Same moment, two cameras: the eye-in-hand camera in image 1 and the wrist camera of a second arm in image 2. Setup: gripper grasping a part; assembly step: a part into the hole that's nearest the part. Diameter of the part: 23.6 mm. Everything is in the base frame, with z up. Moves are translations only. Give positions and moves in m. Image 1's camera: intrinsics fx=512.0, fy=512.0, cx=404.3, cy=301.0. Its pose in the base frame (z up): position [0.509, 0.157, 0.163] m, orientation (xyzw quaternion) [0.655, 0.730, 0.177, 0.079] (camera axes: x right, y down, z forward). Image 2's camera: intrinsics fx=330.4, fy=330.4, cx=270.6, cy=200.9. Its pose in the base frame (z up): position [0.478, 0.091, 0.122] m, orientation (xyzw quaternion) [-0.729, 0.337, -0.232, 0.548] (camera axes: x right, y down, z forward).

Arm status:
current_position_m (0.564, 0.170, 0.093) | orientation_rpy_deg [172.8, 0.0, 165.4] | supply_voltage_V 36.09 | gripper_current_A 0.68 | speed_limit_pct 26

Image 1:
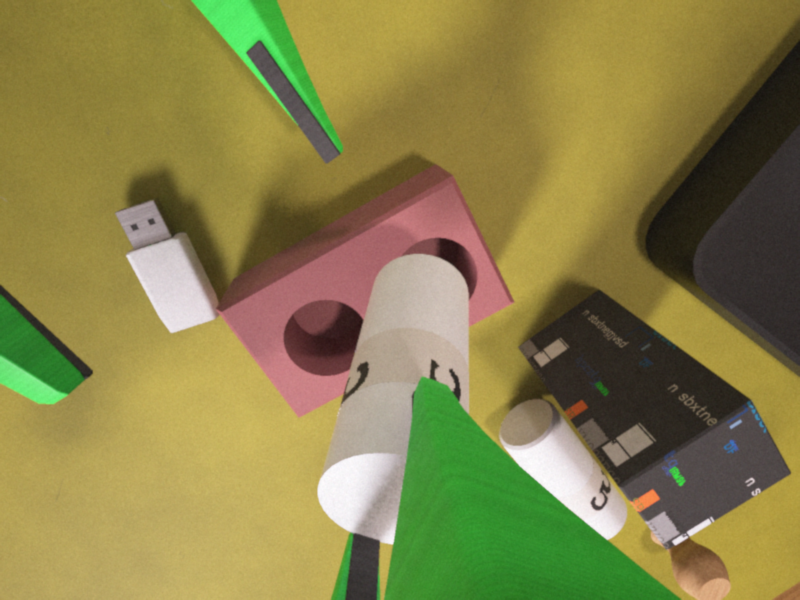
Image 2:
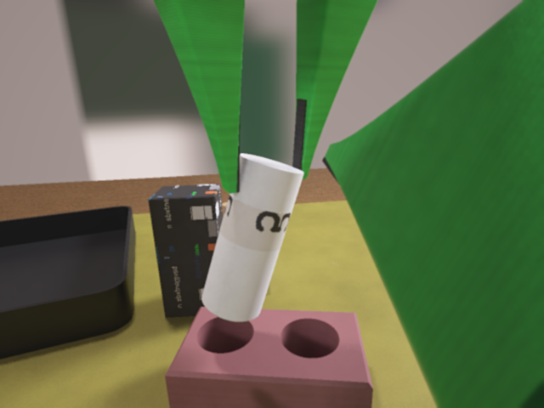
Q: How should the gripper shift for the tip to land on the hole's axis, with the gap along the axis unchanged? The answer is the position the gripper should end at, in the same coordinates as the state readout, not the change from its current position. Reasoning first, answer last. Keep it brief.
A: Now at (0.564, 0.170, 0.093)
Move by (0.002, 0.007, 0.000)
x: 0.564 + 0.002 = 0.566
y: 0.170 + 0.007 = 0.177
z: 0.093 + 0.000 = 0.093
So: (0.566, 0.177, 0.093)

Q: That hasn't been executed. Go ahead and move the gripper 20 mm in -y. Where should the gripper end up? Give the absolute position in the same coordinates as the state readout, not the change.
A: (0.564, 0.150, 0.093)
